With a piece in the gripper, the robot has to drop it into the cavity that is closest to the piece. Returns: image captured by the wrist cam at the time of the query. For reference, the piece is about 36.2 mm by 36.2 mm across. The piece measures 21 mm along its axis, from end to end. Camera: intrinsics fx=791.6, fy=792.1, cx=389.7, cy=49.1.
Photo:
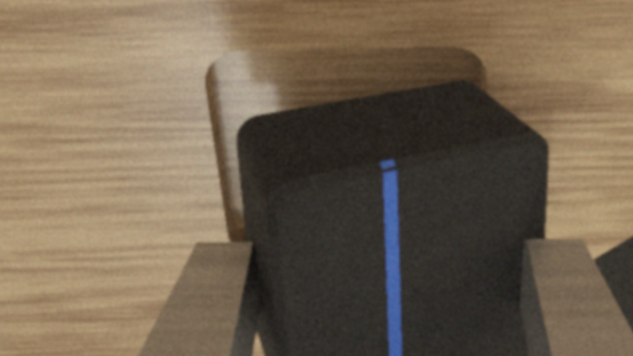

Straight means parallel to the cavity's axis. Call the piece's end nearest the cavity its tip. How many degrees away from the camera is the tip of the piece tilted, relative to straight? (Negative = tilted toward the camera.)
12.3°
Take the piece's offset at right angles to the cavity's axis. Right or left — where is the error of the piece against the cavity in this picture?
Right
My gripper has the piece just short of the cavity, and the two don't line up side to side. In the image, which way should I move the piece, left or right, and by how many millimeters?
Left, 2.6 mm
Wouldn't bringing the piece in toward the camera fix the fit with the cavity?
Yes
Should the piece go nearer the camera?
Yes
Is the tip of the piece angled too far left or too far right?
Too far left
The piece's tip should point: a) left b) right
b
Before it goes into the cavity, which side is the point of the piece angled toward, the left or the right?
It's angled toward the left.
